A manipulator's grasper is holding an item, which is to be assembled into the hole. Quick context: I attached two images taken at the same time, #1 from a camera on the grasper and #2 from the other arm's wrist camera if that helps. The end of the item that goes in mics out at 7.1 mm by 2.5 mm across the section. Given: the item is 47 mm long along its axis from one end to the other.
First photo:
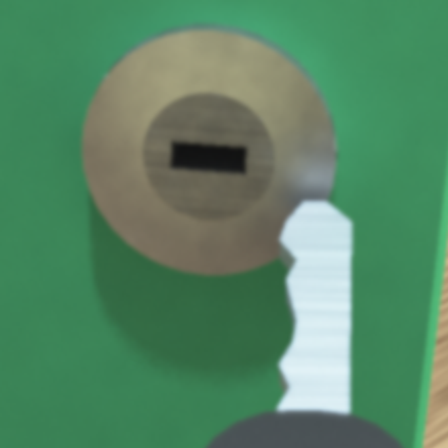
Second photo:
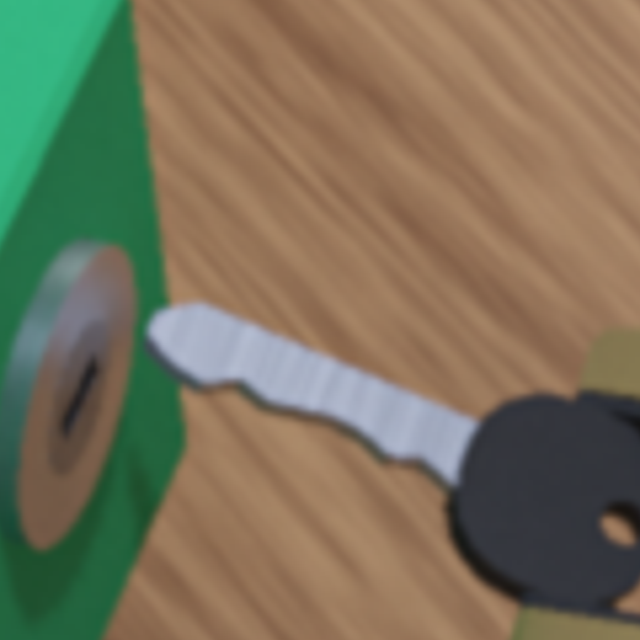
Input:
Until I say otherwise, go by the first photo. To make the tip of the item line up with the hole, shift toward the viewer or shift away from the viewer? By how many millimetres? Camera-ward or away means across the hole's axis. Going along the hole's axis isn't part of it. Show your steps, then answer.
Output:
The first photo: tip at [315, 211], hole at [208, 157]
The second photo: tip at [148, 329], hole at [79, 397]
Let g be the gap along the axis, d the offset away from the first photo's camera, and s the offset to the right in the first photo
s ≈ 11.3 mm
In the first photo it looks 2.0 mm out along the axis: 0.34 g + 0.93 d - 0.1 s = 2.0
In the second photo it looks 4.2 mm out along the axis: 0.96 g + 0.22 d + 0.18 s = 4.2
Solving: g = 1.6 mm, d = 2.8 mm
Answer: toward, 2.8 mm
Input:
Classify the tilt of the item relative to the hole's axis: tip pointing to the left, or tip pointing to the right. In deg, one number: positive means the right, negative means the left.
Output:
-4
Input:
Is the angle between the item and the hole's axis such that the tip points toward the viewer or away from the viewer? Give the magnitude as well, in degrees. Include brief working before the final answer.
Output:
Tip at [315, 211]
20 mm back along its center line: [309, 356]
If it were straight, that would be at [307, 295]
The difference has a component of 64.8 px away from the viewer
At about 10.22 px/mm, that's 64.8 / 10.22 = 6.3 mm
Its rear end leans asin(6.3 / 20) = 18° that way, so its tip points toward the viewer
Answer: toward, 18°
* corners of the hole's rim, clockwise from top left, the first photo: [170, 140], [247, 146], [246, 174], [170, 169]
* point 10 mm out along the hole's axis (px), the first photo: [198, 194]
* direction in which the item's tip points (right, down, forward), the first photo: [0.04, -0.75, 0.66]
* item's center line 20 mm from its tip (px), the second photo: [370, 424]
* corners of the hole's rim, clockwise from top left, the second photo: [94, 350], [97, 372], [64, 444], [60, 423]
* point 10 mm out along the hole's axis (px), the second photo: [196, 427]
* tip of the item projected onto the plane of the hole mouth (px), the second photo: [131, 325]
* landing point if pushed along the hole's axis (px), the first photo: [315, 205]
